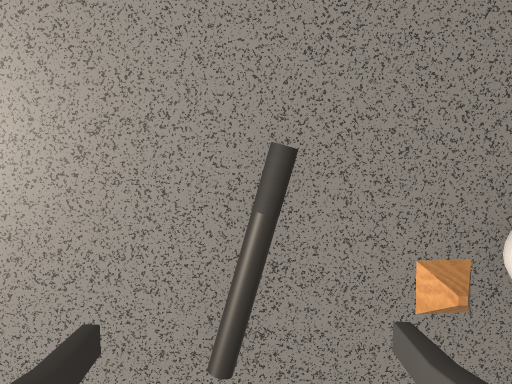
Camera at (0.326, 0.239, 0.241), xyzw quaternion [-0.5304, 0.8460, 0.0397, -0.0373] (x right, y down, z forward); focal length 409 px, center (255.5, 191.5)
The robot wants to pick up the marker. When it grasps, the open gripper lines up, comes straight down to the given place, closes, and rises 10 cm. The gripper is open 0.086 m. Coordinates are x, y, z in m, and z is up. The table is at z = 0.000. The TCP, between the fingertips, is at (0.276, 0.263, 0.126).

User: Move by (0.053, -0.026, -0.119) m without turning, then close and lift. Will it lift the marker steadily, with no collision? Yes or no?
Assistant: Yes

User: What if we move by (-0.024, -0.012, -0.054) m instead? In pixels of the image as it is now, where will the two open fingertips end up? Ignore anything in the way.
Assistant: (196, 316) and (395, 315)
